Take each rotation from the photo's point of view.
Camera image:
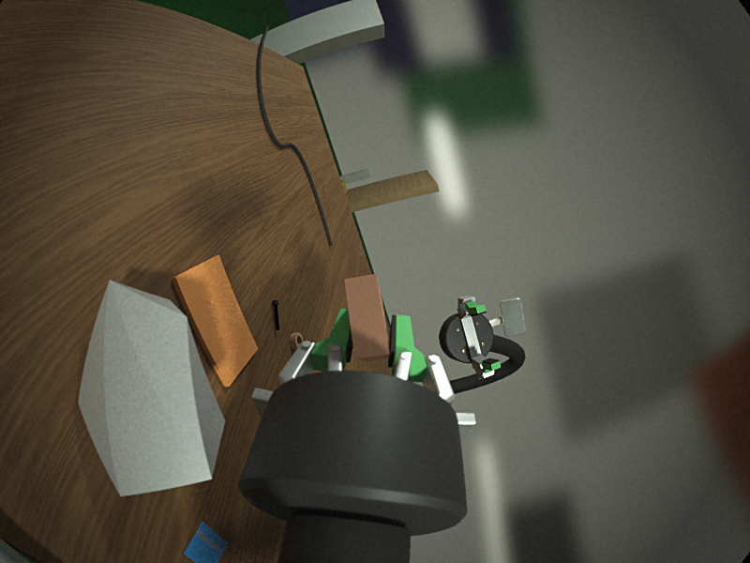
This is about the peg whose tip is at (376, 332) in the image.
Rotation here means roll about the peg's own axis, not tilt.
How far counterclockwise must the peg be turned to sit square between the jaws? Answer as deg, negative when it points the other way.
-15.1
